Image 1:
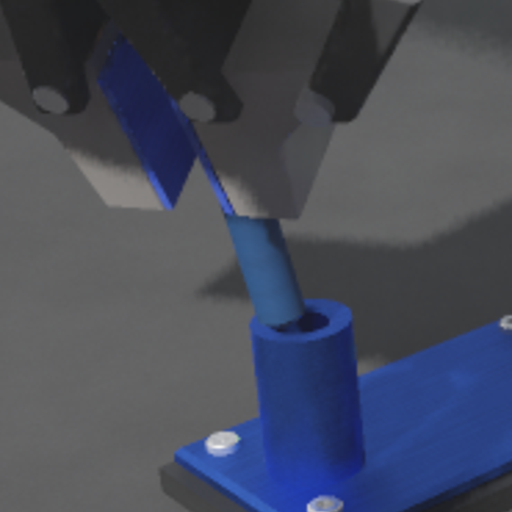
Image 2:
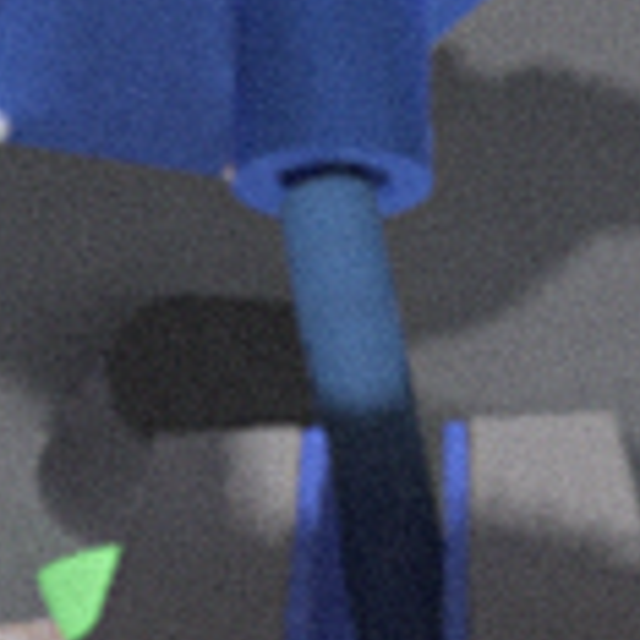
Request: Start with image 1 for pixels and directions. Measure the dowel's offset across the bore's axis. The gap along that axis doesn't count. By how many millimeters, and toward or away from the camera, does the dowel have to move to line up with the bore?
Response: 4.6 mm away from the camera.

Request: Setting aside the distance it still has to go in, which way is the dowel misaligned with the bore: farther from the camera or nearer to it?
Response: Nearer

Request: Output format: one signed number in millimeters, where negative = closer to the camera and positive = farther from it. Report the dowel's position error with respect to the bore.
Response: -4.6

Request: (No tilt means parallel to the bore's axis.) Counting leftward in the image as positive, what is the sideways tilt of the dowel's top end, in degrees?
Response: 10°

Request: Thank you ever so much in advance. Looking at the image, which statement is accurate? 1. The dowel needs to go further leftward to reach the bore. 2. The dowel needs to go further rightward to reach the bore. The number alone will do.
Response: 2

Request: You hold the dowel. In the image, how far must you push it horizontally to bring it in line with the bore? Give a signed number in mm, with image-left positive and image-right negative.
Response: -2.3 mm
